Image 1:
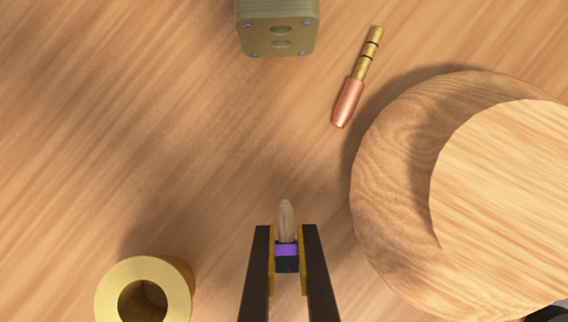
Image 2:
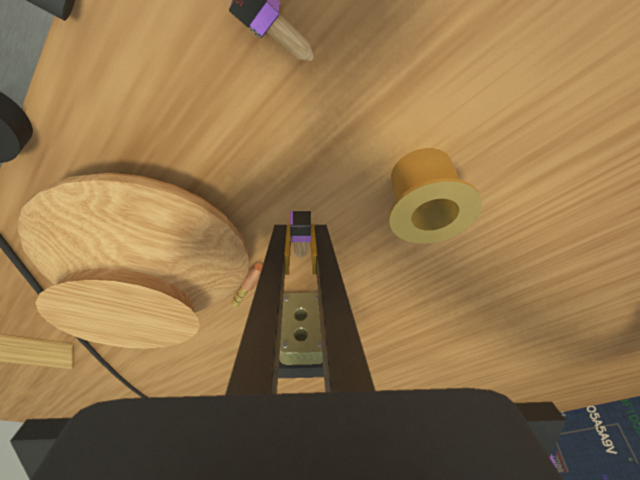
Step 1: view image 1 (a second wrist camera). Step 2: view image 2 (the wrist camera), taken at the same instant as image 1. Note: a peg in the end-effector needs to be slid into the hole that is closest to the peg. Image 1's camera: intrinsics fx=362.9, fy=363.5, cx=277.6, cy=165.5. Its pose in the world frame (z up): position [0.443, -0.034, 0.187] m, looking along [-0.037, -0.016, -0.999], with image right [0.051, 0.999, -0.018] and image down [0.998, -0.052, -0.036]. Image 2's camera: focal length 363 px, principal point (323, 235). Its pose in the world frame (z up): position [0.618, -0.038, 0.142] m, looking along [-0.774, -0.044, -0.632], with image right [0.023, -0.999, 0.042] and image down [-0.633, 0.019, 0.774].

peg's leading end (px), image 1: (285, 199)
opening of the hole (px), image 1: (281, 44)
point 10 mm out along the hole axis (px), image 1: (281, 65)
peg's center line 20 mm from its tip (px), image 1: (286, 243)
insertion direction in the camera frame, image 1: [-0.03, -1.00, 0.04]
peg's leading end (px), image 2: (300, 256)
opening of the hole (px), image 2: (300, 314)
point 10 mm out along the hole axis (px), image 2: (300, 307)
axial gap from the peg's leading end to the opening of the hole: 72 mm
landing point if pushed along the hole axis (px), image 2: (301, 315)
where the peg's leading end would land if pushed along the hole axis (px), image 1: (280, 43)
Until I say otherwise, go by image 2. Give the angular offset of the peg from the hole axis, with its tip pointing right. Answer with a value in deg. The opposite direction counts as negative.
0
